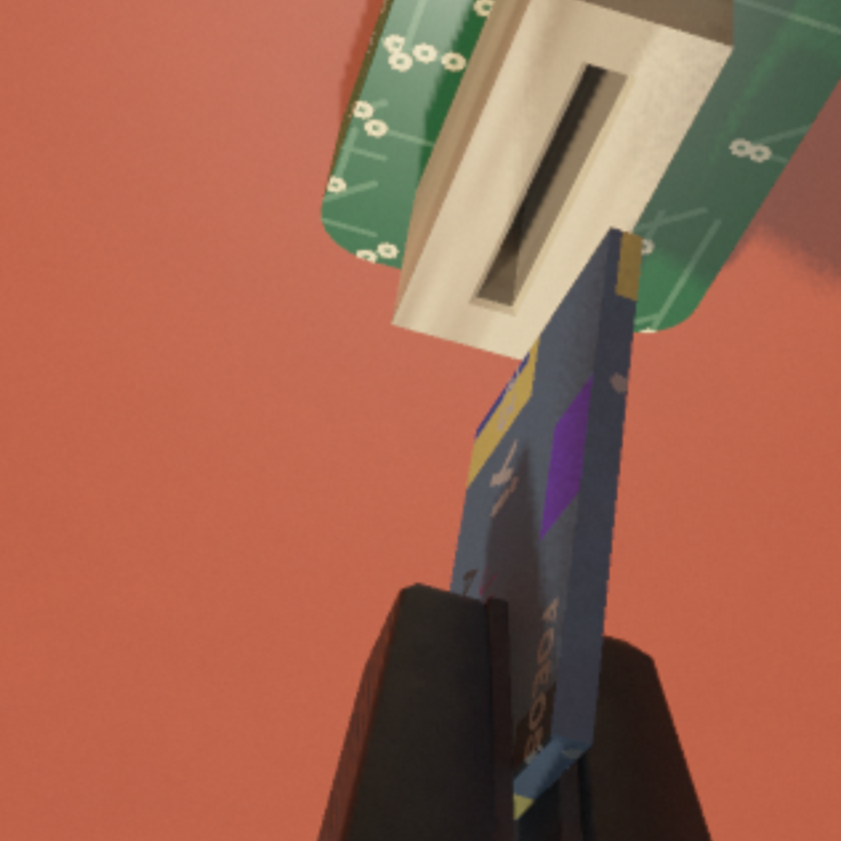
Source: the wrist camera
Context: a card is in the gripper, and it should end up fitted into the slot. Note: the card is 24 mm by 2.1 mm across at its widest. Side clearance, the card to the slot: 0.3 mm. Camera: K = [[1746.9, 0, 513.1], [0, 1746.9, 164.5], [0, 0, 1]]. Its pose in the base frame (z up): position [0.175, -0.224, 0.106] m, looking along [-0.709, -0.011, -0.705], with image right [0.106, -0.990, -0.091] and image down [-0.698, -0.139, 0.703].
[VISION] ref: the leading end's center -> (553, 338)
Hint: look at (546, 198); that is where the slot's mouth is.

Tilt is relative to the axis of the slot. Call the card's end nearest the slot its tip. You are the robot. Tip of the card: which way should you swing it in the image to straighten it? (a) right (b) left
b

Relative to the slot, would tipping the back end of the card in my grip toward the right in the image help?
Yes

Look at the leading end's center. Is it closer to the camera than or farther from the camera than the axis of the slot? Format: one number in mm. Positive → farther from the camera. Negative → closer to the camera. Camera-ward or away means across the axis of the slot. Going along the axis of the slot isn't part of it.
0.5

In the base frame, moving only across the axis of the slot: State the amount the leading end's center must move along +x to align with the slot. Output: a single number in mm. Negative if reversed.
0.4

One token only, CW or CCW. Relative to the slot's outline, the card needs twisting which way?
CCW

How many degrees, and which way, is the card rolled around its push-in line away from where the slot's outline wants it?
3° clockwise.

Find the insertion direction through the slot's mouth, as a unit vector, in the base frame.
[0.00, 0.00, -1.00]

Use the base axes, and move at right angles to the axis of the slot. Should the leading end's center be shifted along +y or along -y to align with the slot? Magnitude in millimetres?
1.4 mm +y

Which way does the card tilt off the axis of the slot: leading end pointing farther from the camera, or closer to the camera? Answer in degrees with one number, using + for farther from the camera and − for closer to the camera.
-2

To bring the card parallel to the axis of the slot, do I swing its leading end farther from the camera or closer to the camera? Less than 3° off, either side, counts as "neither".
neither

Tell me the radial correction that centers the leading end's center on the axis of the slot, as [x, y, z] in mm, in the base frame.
[0.4, 1.4, 0.0]

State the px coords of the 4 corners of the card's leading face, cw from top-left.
(610, 223), (643, 235), (505, 436), (476, 427)

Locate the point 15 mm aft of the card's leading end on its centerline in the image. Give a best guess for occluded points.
(525, 542)

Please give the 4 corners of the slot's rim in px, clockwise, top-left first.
(587, 68), (628, 80), (511, 311), (475, 301)

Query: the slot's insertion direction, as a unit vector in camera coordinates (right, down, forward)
[0.09, -0.70, 0.71]

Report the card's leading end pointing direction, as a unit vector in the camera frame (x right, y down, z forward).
[0.13, -0.72, 0.68]

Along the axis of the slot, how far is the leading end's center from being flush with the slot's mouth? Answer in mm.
11.8 mm

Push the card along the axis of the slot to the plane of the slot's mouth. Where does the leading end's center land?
(566, 205)

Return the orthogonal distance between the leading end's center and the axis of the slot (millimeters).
1.5
